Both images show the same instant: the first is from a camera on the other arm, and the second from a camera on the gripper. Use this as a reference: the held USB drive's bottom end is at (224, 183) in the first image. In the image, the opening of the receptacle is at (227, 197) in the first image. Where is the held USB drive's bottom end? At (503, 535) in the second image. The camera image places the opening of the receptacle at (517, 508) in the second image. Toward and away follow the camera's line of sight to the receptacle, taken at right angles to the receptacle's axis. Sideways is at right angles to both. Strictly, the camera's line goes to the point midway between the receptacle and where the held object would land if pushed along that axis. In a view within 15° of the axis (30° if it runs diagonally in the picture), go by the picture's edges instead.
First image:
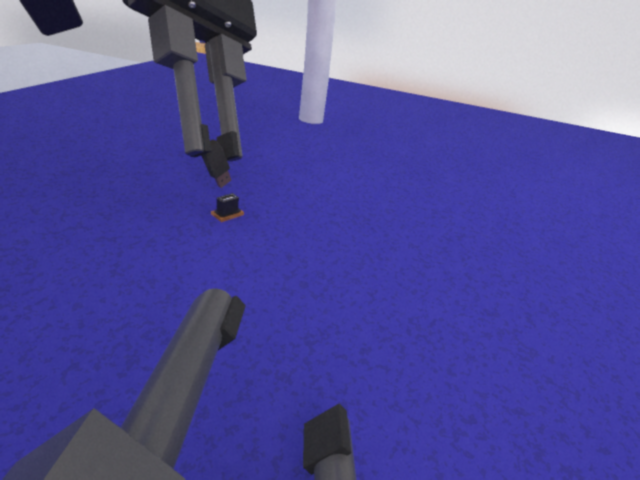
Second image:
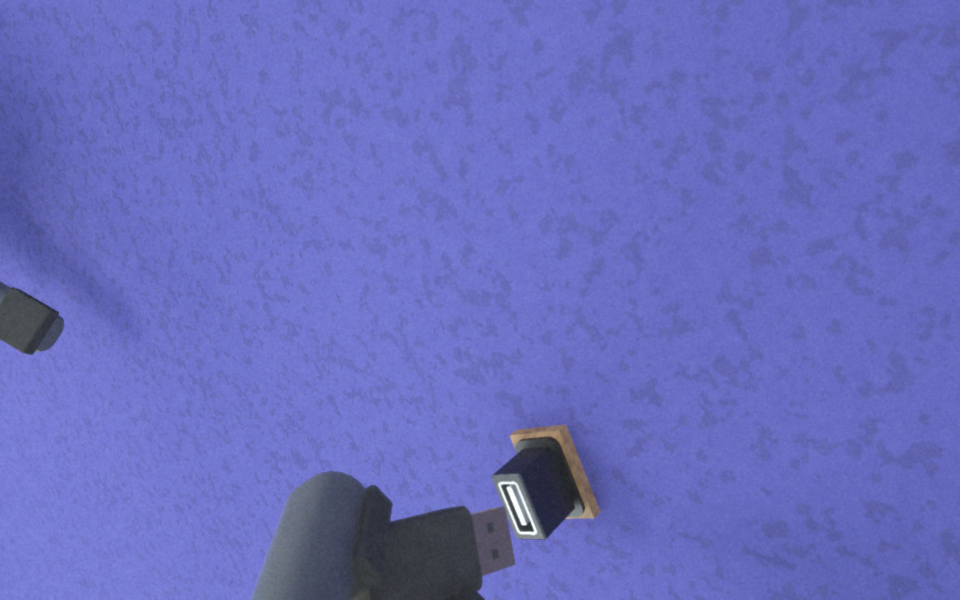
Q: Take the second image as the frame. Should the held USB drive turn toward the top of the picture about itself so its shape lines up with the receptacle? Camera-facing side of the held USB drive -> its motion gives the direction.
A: No
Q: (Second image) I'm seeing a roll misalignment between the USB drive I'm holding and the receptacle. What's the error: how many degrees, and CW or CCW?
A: 5° CCW
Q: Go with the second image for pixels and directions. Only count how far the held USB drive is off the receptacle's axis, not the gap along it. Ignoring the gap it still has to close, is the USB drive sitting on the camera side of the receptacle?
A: Yes
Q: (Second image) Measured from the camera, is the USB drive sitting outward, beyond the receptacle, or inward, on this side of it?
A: Inward
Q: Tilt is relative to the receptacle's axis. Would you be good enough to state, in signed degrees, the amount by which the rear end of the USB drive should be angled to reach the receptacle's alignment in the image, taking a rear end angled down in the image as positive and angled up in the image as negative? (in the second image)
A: +18°
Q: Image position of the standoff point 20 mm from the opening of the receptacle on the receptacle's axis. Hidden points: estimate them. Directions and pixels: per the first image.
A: (227, 175)
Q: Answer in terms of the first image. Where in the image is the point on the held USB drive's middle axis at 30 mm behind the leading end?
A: (212, 153)
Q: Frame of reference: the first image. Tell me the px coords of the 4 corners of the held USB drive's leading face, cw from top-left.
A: (217, 186), (228, 178), (231, 180), (221, 188)
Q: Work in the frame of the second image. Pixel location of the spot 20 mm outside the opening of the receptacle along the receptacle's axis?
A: (463, 559)
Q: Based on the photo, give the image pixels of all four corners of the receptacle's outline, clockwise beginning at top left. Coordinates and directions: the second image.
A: (499, 484), (515, 483), (535, 532), (519, 531)
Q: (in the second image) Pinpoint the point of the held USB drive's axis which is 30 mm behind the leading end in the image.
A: (393, 569)
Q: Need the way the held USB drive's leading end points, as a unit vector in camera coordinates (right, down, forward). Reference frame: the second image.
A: [0.69, 0.02, 0.72]
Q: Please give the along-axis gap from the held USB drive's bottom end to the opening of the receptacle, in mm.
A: 11.0 mm
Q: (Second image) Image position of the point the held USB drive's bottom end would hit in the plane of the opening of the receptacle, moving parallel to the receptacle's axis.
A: (532, 507)
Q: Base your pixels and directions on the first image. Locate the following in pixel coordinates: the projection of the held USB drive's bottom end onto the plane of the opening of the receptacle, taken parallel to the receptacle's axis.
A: (224, 195)
